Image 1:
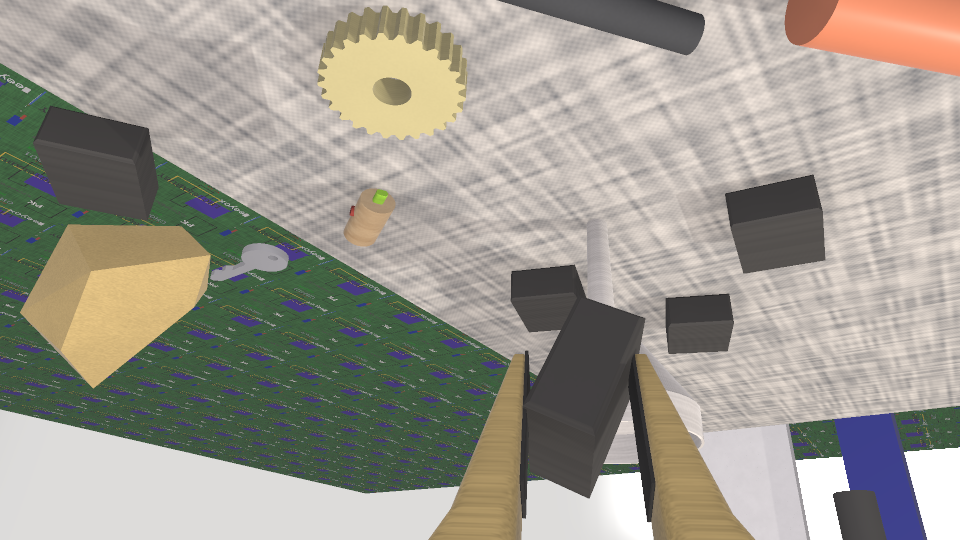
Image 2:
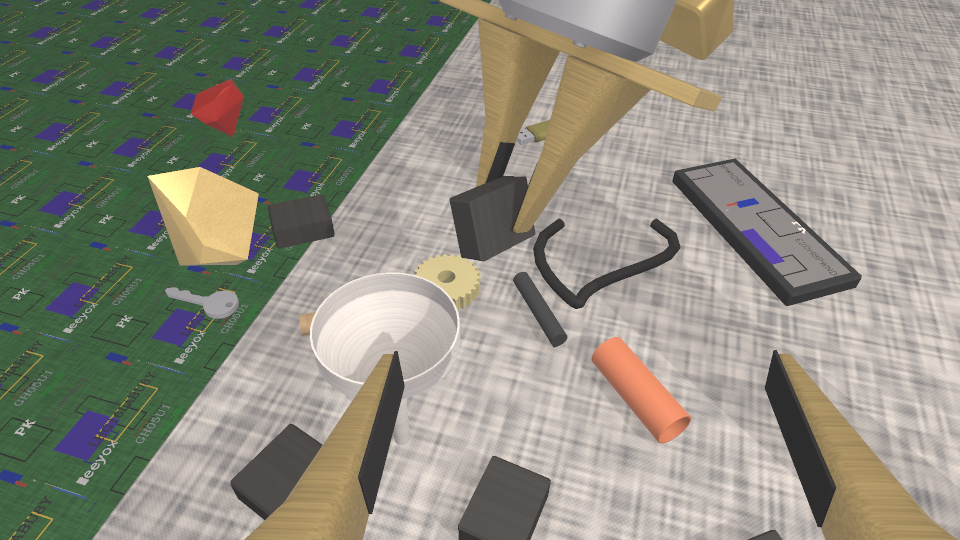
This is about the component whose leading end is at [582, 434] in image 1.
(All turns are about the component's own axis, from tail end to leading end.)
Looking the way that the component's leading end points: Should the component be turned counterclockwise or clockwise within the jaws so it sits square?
Counterclockwise
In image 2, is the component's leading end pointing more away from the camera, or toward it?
Toward
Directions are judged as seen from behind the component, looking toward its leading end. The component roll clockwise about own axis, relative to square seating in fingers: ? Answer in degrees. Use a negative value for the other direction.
24
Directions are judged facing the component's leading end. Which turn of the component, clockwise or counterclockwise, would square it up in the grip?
Clockwise
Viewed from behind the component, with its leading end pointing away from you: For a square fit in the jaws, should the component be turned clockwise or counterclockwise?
Counterclockwise
